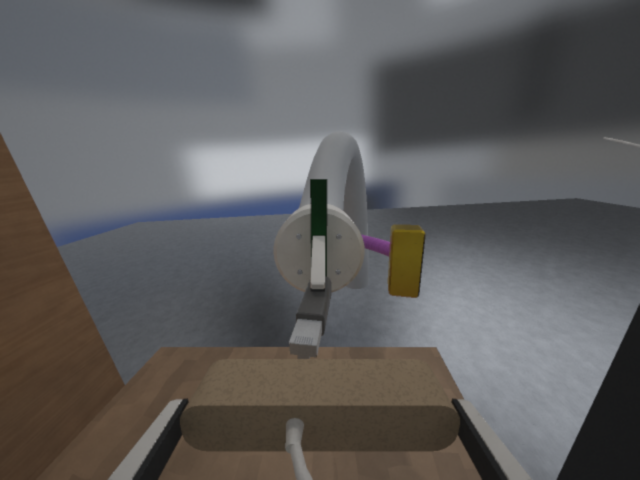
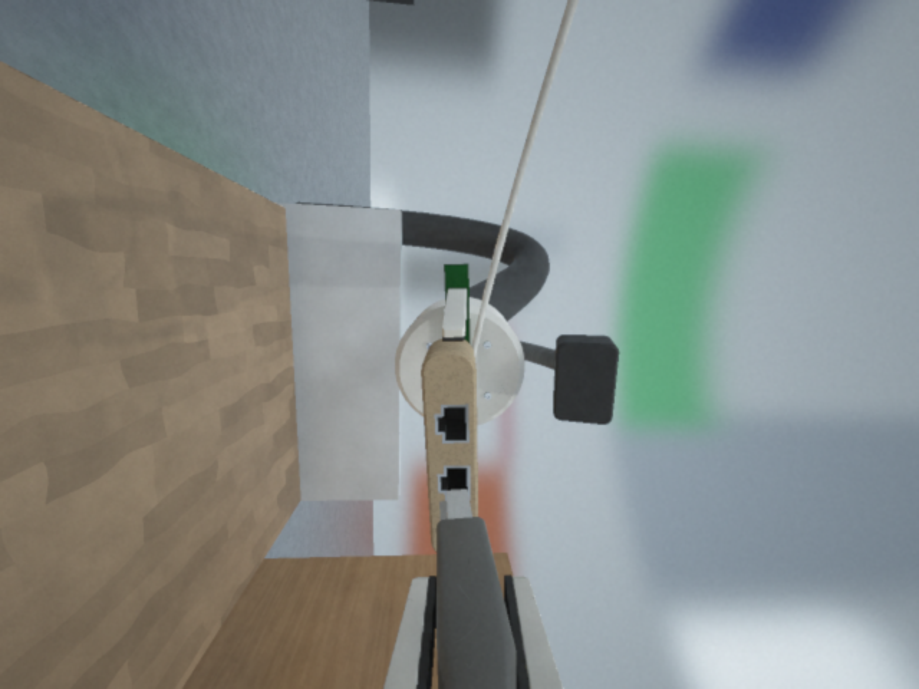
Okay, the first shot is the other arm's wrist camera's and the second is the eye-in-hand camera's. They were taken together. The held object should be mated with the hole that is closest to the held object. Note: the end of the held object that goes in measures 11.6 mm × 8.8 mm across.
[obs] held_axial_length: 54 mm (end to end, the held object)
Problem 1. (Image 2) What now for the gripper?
Tilt the held object's tail end 4.9 degrees left and 9.1 degrees farther from the camera, pivoting on its tip. Then push it straight in.
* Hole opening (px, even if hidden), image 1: [300, 373]
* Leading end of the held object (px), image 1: [302, 350]
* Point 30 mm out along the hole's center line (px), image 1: [305, 323]
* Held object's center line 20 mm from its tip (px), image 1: [311, 318]
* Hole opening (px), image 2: [457, 483]
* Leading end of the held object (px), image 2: [457, 507]
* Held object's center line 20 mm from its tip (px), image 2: [462, 554]
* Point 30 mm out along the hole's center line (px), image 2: [455, 561]
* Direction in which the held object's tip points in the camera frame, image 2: [-0.08, -0.10, 0.99]
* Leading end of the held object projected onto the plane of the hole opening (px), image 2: [457, 483]
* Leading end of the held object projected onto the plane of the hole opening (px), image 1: [300, 372]
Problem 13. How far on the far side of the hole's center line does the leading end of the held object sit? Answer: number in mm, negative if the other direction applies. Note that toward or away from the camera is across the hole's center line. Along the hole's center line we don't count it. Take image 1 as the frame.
0
